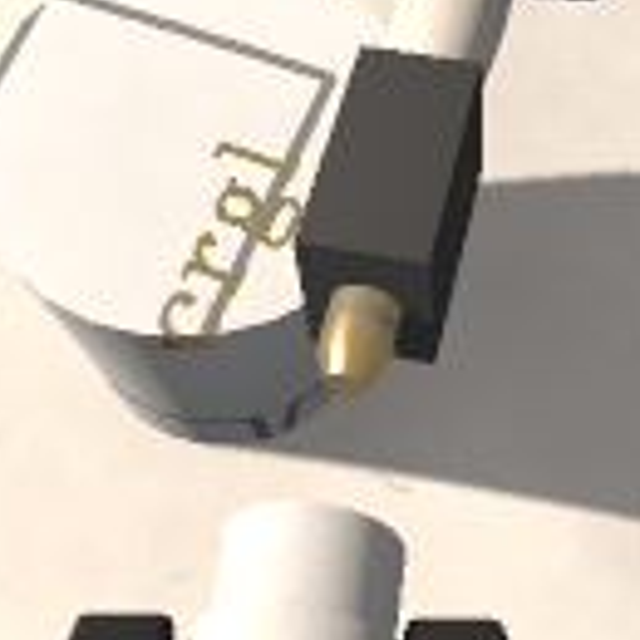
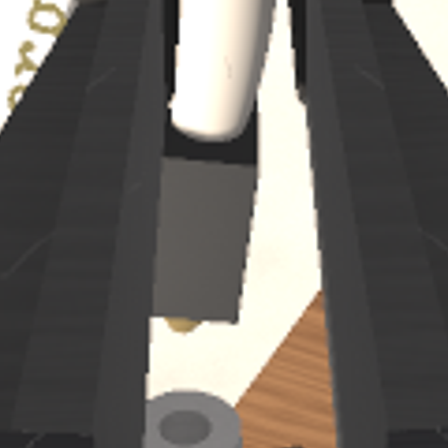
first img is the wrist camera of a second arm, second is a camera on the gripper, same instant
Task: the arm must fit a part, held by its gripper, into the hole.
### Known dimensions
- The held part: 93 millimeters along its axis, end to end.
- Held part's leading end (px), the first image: (344, 384)
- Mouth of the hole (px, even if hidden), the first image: (315, 543)
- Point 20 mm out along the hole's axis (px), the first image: (342, 352)
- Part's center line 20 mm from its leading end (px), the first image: (392, 215)
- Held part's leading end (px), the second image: (182, 323)
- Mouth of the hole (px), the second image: (185, 427)
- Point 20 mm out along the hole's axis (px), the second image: (179, 325)
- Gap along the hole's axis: 18.1 mm
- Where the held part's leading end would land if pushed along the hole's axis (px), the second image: (186, 415)
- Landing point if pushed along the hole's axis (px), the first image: (319, 556)
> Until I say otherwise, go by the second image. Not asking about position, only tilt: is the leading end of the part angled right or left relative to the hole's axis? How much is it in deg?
Left, 7.2°
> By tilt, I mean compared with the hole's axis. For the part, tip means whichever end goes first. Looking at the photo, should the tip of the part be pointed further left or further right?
It should be pointed further right.
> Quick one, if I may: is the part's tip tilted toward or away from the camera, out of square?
Away
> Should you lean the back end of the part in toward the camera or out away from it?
away
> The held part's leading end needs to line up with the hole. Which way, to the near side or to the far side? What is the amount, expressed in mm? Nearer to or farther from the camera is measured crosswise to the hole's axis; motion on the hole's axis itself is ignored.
Near side, 2.6 mm
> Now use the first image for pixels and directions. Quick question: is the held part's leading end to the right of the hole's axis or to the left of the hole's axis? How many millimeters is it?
Right, 0.6 mm
